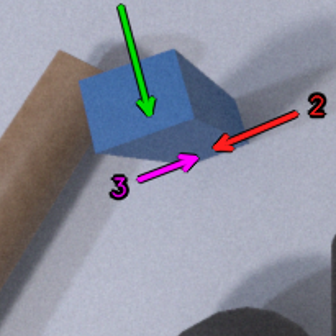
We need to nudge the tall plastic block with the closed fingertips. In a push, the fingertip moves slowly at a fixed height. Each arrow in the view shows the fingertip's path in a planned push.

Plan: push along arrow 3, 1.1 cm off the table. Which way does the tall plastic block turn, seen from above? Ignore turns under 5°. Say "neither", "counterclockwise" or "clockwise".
counterclockwise
